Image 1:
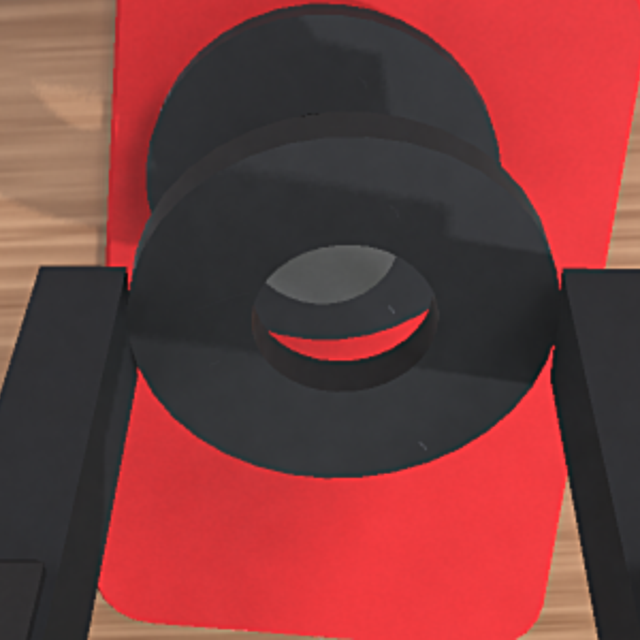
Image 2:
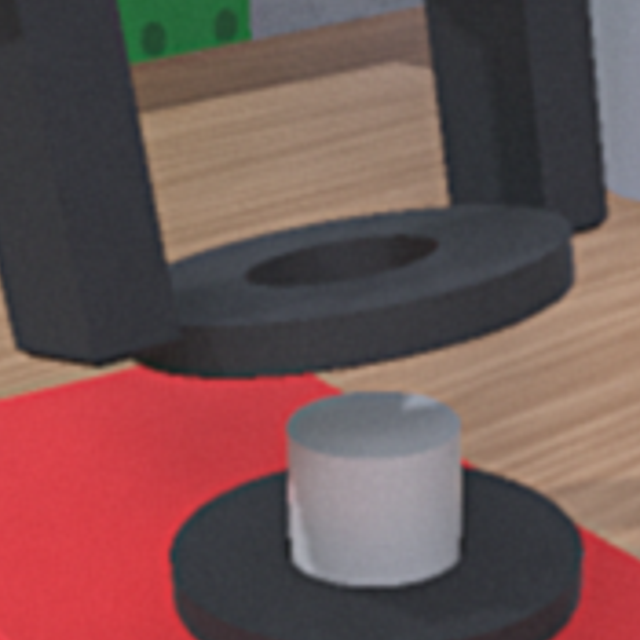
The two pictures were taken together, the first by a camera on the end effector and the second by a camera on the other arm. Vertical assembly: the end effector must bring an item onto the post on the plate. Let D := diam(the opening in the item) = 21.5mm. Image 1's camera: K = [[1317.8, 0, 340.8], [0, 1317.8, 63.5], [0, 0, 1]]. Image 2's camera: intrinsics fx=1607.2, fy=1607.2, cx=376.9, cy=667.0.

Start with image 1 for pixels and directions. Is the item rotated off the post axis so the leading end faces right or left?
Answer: Left

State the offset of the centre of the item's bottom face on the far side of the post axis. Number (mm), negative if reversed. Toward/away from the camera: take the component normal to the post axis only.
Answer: +0.2

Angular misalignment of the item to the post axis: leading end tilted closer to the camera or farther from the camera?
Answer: Closer

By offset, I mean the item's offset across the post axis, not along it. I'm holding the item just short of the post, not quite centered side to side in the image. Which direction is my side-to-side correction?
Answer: Leftward.

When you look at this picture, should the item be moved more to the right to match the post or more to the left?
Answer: left
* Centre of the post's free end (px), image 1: (321, 234)
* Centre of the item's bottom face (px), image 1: (343, 290)
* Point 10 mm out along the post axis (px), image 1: (320, 272)
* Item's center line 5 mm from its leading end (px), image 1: (344, 318)
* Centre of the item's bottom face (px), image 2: (349, 309)
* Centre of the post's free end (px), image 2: (373, 423)
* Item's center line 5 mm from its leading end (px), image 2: (342, 264)
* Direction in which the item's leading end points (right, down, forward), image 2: [0.15, 0.89, 0.43]
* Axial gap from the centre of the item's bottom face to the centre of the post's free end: 14.1 mm
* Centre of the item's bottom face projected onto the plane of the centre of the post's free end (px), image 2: (353, 429)
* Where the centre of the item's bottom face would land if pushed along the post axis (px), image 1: (343, 236)

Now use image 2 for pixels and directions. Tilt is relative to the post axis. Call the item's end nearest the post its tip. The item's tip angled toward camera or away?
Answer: toward

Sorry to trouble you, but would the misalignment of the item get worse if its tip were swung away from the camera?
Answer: No
